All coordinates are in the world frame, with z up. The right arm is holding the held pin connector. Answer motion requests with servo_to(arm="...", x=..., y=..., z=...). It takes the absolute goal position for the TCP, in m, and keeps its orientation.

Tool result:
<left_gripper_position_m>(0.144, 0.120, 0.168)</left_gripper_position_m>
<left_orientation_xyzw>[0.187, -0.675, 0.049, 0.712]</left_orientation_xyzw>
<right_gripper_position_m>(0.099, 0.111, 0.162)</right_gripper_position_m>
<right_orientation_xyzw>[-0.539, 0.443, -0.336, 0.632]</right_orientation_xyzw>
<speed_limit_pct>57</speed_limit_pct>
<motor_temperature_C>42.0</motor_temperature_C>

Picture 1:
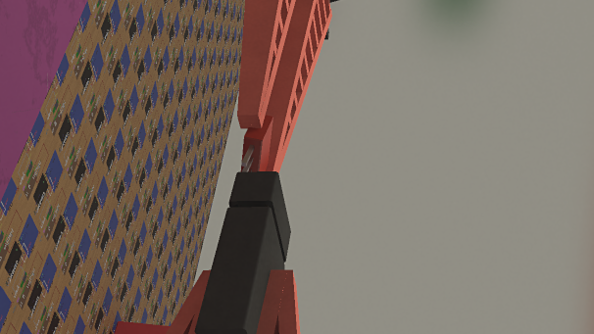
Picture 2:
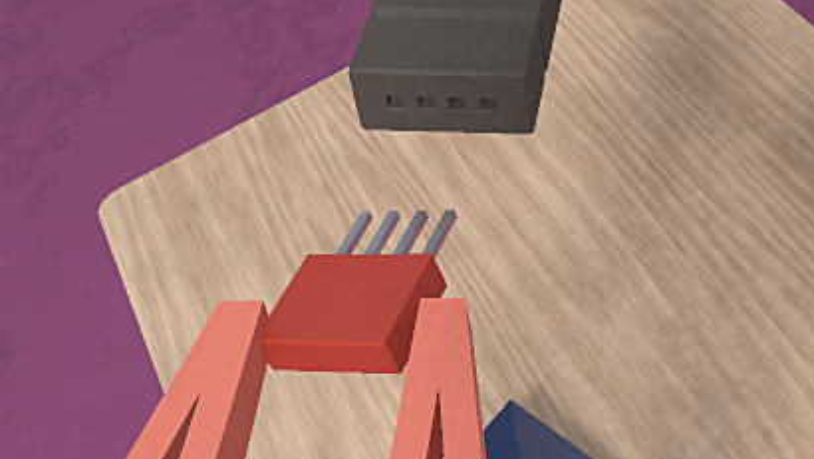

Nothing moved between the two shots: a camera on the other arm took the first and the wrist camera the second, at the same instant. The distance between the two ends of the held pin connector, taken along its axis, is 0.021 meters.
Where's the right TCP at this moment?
(0.099, 0.111, 0.162)
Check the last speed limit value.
57%
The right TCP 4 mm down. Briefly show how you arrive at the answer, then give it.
Now at (0.099, 0.111, 0.162)
Move by (0.000, 0.000, -0.004)
x: 0.099 + 0.000 = 0.099
y: 0.111 + 0.000 = 0.111
z: 0.162 - 0.004 = 0.158
Final answer: servo_to(arm="right", x=0.099, y=0.111, z=0.158)
